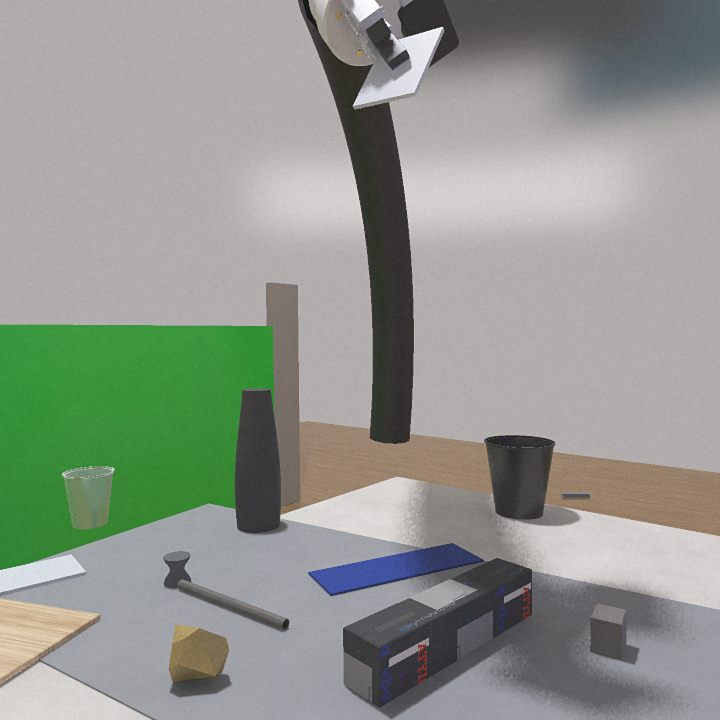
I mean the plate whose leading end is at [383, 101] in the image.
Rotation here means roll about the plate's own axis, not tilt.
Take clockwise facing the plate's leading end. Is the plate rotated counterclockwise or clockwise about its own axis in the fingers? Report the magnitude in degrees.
0°
